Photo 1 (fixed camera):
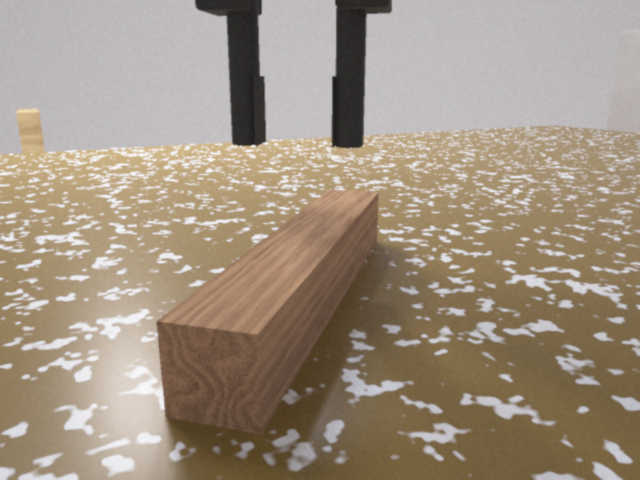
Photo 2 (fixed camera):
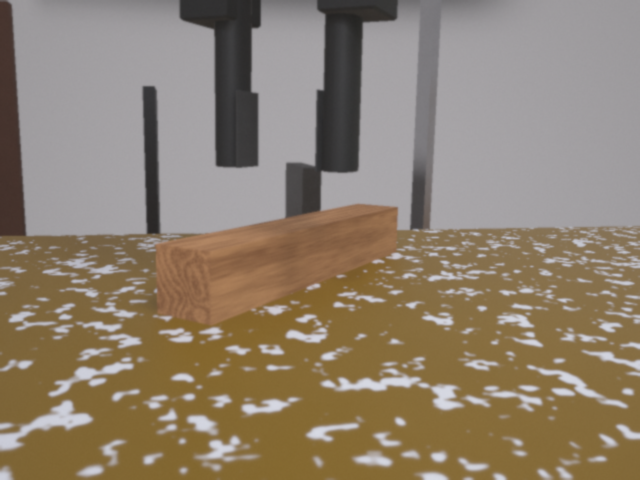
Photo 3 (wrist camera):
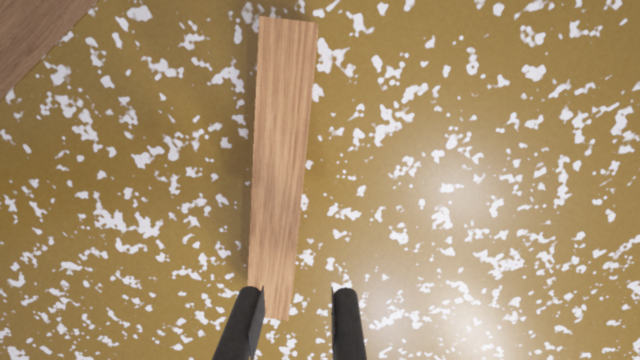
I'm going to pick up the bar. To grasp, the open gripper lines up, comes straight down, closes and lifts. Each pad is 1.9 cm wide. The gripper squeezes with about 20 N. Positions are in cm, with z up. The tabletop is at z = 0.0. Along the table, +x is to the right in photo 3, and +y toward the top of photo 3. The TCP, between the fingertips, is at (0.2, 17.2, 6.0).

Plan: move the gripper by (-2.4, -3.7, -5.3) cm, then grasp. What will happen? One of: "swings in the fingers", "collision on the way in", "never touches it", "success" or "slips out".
success

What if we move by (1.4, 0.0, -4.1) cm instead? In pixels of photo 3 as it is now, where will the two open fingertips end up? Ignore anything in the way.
(296, 258) and (351, 259)

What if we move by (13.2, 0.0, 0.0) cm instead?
(505, 301) and (573, 302)

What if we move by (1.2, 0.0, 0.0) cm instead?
(286, 299) and (353, 300)

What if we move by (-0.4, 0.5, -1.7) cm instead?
(263, 273) and (324, 274)

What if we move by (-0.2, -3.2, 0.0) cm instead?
(265, 345) and (327, 346)

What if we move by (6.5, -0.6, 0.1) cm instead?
(381, 310) and (448, 311)

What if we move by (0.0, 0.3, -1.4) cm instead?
(268, 279) and (331, 280)

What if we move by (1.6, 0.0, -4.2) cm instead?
(299, 257) and (353, 258)
